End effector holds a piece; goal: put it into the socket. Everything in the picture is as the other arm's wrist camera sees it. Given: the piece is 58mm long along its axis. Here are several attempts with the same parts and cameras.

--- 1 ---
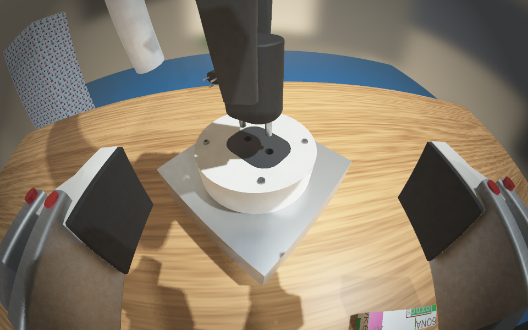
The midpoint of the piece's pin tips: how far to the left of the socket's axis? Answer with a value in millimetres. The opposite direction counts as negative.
2

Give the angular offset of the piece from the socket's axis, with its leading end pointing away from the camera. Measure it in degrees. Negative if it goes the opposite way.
3

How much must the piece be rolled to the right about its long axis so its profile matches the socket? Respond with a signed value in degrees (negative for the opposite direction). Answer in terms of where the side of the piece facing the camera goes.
-11
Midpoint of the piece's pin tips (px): [255, 130]
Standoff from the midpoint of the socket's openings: 11 mm

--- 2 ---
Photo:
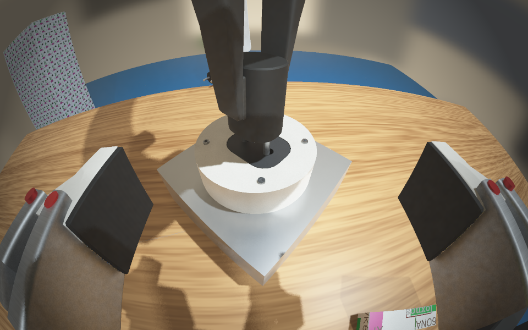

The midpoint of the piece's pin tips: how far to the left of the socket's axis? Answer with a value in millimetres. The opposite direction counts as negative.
2

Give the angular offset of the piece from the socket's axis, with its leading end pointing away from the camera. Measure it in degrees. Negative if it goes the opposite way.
0

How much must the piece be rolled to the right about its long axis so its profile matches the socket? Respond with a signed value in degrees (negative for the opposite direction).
0
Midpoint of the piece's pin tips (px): [255, 146]
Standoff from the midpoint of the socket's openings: 0 mm
